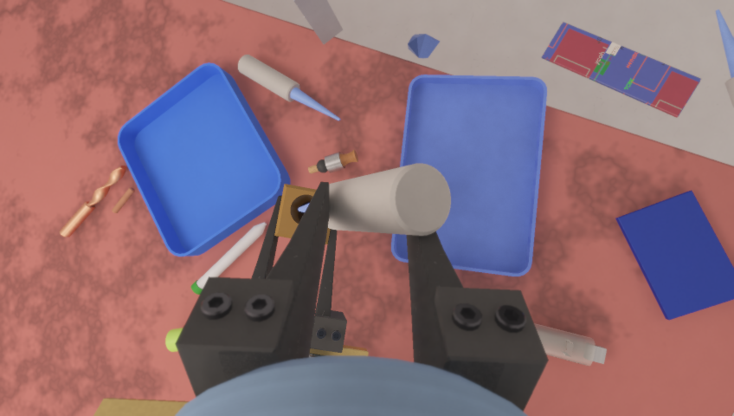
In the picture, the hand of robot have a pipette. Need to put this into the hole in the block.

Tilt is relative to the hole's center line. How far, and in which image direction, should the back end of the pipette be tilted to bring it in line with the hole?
20° to the left
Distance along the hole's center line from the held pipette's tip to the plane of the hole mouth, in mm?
Can't tell exactly when looking along the axis: probably 9 to 33 mm. A side view would settle it.
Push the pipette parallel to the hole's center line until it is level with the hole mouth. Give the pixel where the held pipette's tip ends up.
[301, 210]
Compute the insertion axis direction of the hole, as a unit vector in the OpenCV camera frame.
[-0.09, 0.05, 0.99]
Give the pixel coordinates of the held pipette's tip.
[300, 209]
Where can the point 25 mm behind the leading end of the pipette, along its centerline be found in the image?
[314, 208]
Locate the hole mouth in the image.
[306, 210]
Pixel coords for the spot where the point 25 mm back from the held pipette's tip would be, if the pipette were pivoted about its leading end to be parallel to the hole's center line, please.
[296, 206]
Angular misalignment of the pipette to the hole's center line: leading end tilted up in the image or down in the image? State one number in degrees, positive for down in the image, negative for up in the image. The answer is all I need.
-1
